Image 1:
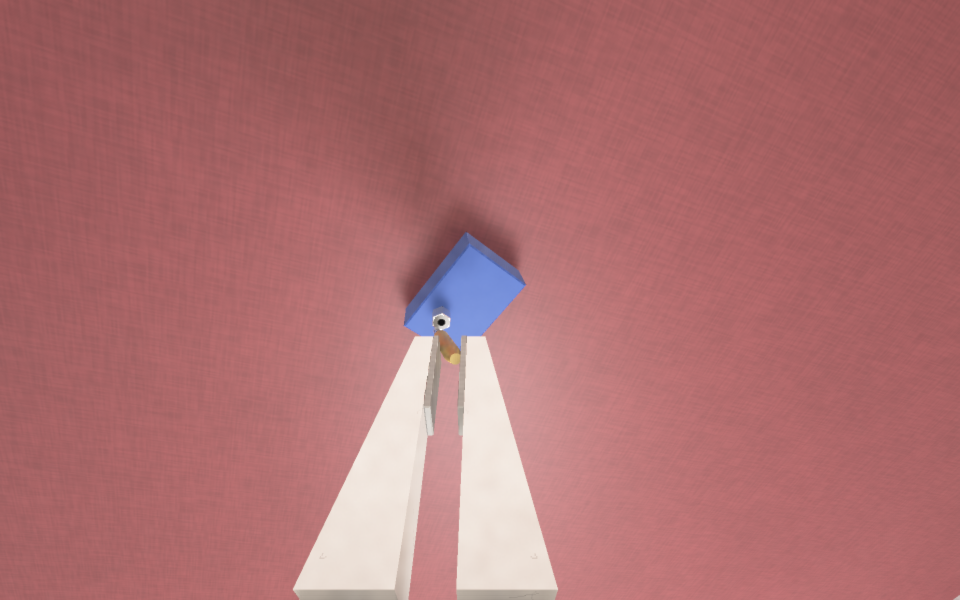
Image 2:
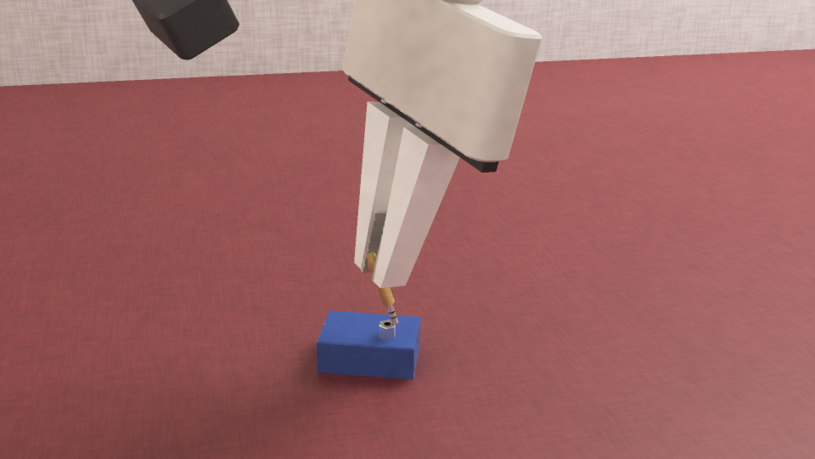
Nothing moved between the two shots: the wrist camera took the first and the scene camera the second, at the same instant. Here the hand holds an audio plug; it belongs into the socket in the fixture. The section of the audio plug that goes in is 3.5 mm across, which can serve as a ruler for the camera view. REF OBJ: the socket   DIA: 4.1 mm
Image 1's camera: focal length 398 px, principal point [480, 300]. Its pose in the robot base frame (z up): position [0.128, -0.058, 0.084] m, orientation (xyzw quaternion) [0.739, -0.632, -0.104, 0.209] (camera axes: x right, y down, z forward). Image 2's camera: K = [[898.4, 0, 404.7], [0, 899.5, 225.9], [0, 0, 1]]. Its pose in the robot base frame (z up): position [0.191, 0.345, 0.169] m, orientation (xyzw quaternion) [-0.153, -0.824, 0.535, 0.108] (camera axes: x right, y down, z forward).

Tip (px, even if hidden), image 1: [435, 330]
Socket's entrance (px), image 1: [441, 322]
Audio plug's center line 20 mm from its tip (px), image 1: [443, 340]
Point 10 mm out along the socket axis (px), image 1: [441, 332]
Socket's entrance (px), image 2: [387, 323]
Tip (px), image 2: [396, 323]
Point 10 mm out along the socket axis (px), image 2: [387, 308]
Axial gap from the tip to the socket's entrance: 0.05 cm
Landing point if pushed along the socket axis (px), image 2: [396, 324]
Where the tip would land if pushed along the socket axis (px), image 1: [435, 329]

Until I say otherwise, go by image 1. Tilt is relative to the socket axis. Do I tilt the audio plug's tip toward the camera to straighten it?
Yes.

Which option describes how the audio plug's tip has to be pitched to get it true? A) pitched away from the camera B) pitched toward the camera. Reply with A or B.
B

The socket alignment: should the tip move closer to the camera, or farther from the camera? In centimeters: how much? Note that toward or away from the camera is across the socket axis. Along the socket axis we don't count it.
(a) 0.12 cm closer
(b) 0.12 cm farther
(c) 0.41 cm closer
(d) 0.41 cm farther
c

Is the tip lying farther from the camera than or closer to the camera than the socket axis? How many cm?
0.41 cm farther

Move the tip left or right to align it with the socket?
Right

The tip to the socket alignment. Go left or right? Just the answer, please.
Right

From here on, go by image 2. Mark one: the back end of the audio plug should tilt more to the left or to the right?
right

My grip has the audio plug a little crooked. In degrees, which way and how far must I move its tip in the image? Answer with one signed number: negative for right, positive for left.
18°

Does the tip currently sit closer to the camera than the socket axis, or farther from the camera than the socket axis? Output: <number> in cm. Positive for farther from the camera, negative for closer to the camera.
-0.04
